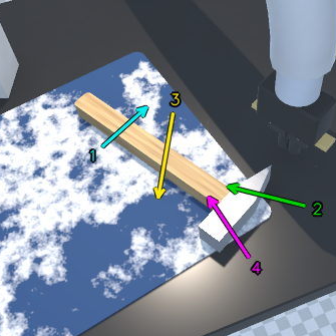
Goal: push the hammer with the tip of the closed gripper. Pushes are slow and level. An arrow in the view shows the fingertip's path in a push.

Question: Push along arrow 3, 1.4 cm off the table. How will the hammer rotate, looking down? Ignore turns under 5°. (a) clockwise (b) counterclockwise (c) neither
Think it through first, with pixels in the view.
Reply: The push goes from [173, 113] to [158, 197].
In the view, it goes mostly down.
The center of mass is at [223, 203].
The push's line passes left of the center of mass.
Pushing down, left of the center of mass, turns it counterclockwise.
Answer: b
